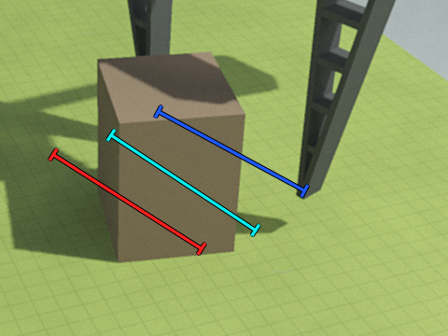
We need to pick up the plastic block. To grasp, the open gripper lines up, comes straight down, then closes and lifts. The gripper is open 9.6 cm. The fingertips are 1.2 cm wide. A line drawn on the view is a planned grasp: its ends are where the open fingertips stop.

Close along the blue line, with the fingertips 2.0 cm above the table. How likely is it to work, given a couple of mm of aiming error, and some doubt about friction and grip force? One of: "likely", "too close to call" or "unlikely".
unlikely
